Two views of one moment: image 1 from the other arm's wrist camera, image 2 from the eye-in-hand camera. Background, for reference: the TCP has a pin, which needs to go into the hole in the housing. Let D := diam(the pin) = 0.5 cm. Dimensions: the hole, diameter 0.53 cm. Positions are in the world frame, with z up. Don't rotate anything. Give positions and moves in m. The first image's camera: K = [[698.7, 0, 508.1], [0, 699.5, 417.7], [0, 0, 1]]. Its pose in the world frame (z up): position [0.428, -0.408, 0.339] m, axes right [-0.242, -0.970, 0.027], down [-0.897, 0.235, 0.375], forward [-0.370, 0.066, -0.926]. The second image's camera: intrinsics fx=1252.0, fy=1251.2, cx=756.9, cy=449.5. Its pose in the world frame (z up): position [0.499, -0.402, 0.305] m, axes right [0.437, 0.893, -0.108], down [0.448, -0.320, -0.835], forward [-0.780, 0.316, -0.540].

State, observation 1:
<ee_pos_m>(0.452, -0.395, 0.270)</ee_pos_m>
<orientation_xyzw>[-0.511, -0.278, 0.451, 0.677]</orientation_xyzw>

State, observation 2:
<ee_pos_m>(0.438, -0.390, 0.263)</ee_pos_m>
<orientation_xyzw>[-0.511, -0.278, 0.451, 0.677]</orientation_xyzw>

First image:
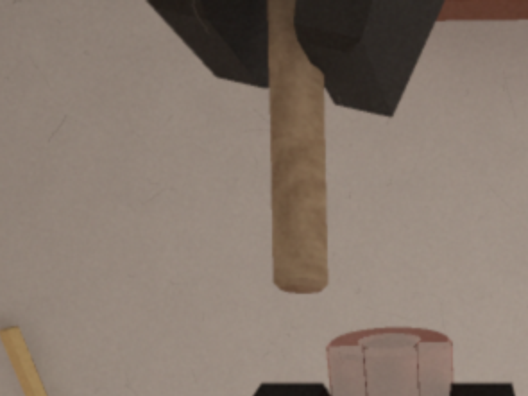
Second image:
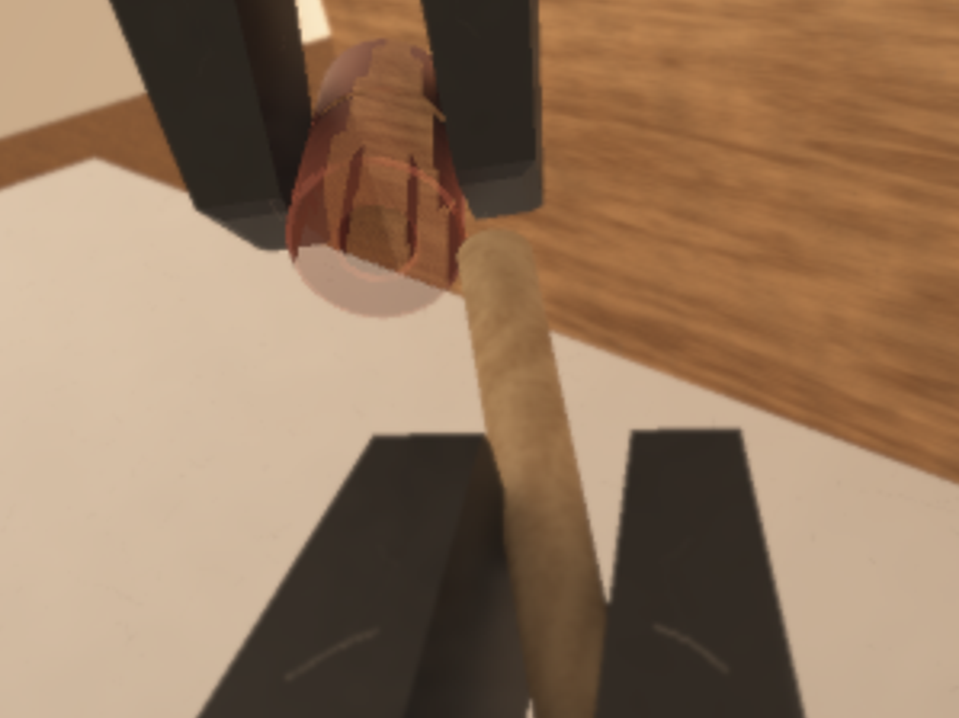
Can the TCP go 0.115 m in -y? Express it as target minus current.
(0.000, -0.115, 0.000)

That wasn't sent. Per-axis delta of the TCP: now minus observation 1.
(-0.014, 0.005, -0.007)
